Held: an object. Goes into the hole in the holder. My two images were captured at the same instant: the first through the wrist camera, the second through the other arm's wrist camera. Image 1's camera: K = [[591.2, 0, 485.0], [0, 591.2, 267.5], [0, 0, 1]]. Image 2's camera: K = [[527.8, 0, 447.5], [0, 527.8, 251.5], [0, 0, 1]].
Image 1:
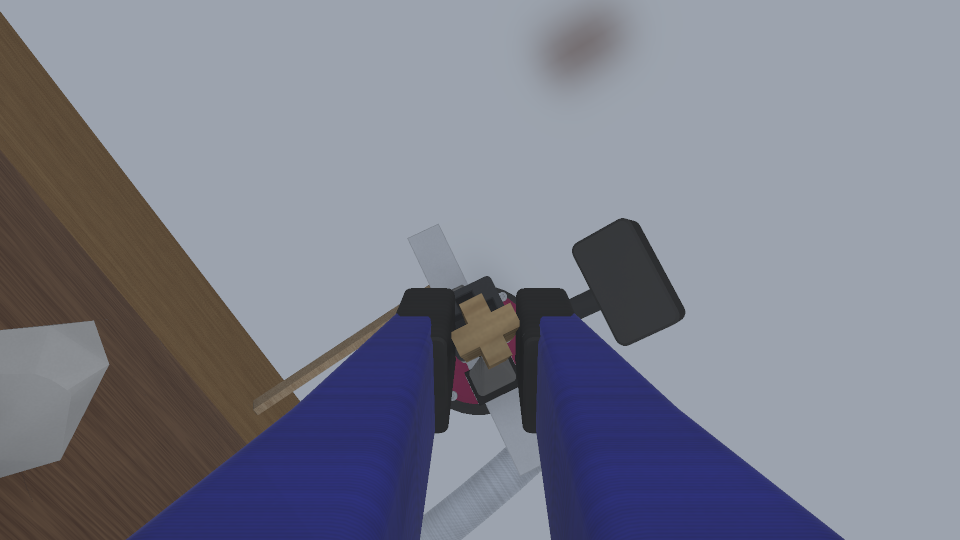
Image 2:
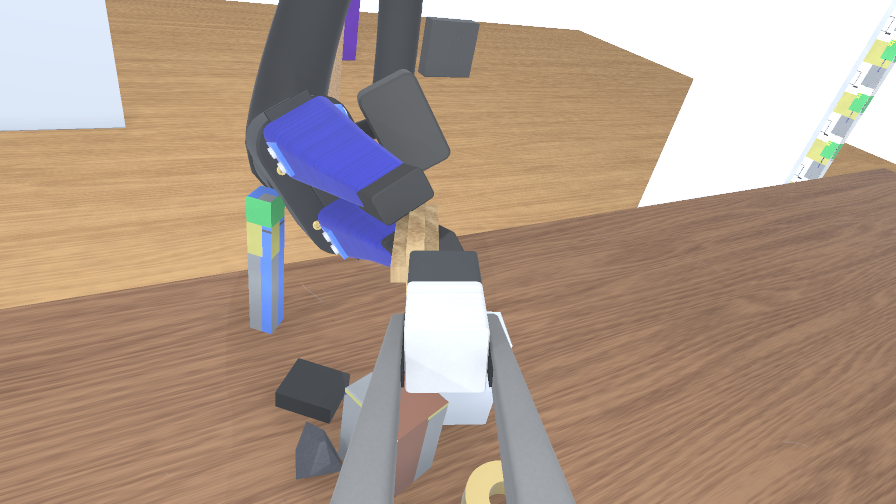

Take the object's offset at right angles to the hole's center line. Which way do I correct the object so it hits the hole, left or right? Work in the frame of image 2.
right
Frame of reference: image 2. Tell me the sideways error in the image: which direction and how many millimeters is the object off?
Left, 7.9 mm
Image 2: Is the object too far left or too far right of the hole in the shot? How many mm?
Left, 7.9 mm
